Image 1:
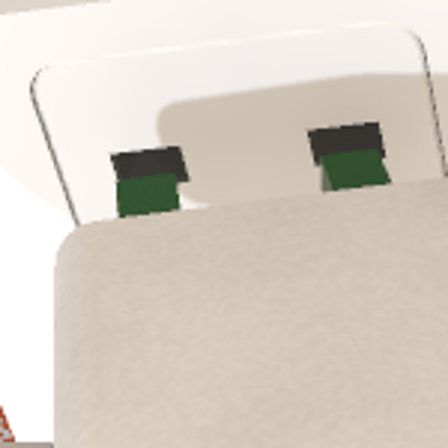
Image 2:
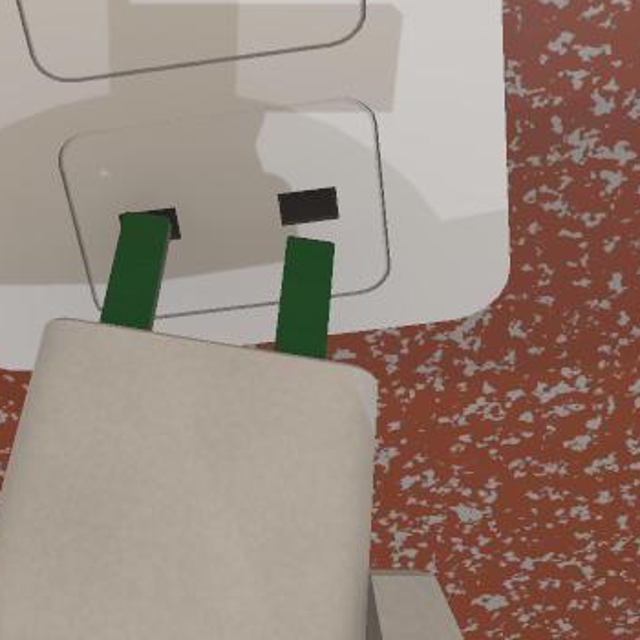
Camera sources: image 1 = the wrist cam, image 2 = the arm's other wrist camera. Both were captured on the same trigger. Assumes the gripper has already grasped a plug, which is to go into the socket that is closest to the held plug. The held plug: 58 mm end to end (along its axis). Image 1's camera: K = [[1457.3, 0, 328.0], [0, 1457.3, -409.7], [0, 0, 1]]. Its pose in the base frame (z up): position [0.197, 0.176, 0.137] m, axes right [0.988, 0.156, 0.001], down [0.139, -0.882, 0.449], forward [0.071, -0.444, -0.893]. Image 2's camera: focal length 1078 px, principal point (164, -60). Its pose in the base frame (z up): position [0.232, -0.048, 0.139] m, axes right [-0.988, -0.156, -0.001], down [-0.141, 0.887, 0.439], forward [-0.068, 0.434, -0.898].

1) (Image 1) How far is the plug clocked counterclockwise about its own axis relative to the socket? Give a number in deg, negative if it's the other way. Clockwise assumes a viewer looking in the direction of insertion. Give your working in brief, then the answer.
Across its tip, its midline runs from (116, 195) to (376, 163)
Matched to the socket, that would run from (119, 216) to (374, 144)
So it's rolled about 9° clockwise
Answer: -9
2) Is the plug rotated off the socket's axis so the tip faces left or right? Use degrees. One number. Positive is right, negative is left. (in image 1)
-9
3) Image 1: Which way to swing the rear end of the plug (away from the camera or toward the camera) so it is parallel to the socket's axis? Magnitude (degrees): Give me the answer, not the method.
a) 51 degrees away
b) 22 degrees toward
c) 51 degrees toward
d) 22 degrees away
d
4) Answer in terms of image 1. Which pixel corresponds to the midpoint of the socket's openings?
(247, 156)
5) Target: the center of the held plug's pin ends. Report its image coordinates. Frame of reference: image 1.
(248, 179)
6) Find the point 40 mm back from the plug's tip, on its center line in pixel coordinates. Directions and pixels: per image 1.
(310, 420)
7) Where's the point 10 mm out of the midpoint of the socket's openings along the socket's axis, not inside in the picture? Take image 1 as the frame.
(243, 232)
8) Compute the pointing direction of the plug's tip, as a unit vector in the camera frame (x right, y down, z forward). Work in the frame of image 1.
[-0.18, -0.09, 0.98]
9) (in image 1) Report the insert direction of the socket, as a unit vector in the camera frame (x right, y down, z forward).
[0.00, -0.45, 0.89]
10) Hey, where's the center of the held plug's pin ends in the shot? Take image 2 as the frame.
(228, 231)
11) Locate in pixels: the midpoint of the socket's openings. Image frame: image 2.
(228, 216)
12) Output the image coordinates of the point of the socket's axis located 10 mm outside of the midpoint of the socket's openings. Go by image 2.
(232, 268)
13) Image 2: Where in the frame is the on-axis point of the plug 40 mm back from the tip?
(177, 559)
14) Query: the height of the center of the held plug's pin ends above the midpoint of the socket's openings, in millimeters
3.1 mm
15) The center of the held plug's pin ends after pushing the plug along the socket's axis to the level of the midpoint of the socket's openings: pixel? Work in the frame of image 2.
(227, 216)
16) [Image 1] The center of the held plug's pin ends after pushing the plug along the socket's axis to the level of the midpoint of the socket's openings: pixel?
(249, 156)
